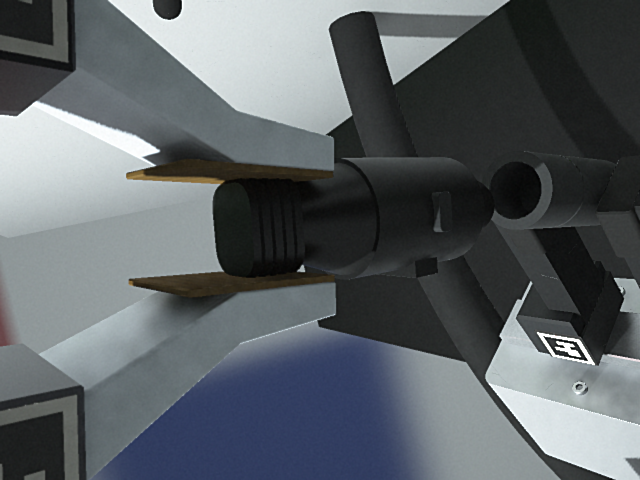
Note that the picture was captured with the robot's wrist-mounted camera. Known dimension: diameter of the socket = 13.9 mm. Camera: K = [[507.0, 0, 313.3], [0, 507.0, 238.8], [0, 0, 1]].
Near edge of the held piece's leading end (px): (494, 206)
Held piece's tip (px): (475, 205)
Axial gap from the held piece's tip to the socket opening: 4.8 mm
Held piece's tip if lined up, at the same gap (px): (502, 190)
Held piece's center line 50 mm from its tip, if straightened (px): (317, 206)

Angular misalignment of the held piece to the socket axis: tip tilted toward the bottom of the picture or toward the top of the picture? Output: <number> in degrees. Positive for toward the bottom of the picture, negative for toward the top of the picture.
-3
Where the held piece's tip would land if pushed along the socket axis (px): (486, 205)

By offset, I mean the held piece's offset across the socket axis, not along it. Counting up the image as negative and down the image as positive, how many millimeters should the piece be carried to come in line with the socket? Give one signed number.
-3.9 mm

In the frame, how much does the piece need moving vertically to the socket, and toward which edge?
3.9 mm, toward the top edge

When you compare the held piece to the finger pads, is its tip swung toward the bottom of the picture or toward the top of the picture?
Up

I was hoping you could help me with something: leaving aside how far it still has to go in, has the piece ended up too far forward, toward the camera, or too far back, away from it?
back

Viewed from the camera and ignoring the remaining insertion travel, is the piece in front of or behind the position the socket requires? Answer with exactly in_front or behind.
behind
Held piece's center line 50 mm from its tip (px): (318, 221)
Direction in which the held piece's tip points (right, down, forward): [0.80, -0.10, 0.59]
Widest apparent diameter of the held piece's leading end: 44 px
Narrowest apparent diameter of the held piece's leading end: 38 px
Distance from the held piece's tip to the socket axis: 8.6 mm
